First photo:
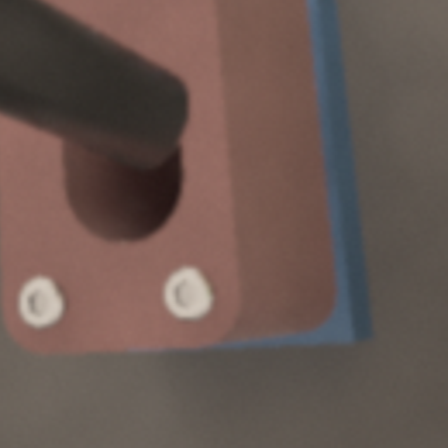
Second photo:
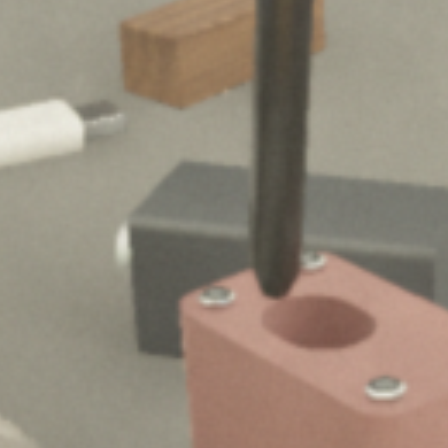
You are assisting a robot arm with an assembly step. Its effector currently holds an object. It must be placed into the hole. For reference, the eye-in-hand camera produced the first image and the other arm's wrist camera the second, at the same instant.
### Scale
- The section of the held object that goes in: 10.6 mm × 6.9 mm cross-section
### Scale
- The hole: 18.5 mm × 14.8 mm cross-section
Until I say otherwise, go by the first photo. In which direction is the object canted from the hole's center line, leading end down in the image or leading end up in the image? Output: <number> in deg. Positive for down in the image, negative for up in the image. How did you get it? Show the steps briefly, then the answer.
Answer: Leading end at (167, 126)
30 mm back along its center line: (35, 63)
If it were straight, that would be at (41, 98)
The difference has a component of 33.5 px up in the image
At about 11.46 px/mm, that's 33.5 / 11.46 = 2.9 mm
Its tail end leans asin(2.9 / 30) = 6° that way, so its leading end points down in the image
Answer: +6
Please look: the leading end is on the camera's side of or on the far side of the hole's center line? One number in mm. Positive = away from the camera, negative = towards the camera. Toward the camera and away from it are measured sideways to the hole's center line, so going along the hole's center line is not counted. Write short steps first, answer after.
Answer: The first photo: leading end at (167, 126), hole at (121, 159)
The second photo: leading end at (273, 287), hole at (318, 321)
Let g be the gap along the axis, d the offset away from the first photo's camera, and s the offset downward in the first photo
s ≈ -4.4 mm
In the first photo it looks -4.2 mm out along the axis: 0.4 g + 0.92 d + 0.03 s = -4.2
In the second photo it looks 5.0 mm out along the axis: 0.89 g + 0.19 d + 0.43 s = 5.0
Solving: g = 9.6 mm, d = -8.6 mm
Answer: -8.6
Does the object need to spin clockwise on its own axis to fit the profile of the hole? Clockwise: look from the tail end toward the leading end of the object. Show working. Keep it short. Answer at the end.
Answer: Across its leading end, its midline runs from (155, 154) to (178, 98)
Matched to the hole, that would run from (168, 156) to (166, 96)
So it's rolled about 27° clockwise
Answer: No
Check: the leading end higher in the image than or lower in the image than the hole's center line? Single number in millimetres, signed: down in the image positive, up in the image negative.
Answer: -4.4
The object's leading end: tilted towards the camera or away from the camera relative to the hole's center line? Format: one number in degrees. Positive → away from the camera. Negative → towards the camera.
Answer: -2
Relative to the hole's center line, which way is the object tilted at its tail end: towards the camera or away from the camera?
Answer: Away
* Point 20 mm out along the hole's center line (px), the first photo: (43, 147)
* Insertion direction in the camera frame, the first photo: [0.43, 0.24, 0.87]
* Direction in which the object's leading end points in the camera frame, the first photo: [0.44, 0.34, 0.83]
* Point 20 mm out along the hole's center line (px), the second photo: (313, 197)
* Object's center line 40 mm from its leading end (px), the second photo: (283, 23)
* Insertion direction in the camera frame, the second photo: [0.04, 0.85, 0.52]
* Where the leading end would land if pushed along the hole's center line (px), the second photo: (276, 347)
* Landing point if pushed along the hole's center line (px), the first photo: (198, 133)
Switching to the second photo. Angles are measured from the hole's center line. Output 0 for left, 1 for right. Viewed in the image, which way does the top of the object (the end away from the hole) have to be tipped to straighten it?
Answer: 0
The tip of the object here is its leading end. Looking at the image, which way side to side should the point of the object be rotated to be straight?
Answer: Right
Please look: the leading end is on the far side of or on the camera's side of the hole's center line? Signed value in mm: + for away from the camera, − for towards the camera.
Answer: -7.4
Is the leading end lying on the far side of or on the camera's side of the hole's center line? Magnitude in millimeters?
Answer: Camera's side, 7.4 mm
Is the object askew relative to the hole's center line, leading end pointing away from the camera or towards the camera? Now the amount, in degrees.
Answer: Away, 4°
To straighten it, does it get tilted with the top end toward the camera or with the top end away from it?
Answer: Top away
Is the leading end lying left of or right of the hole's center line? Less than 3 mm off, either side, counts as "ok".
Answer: Left
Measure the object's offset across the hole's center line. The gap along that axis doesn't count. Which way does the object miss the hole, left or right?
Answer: left
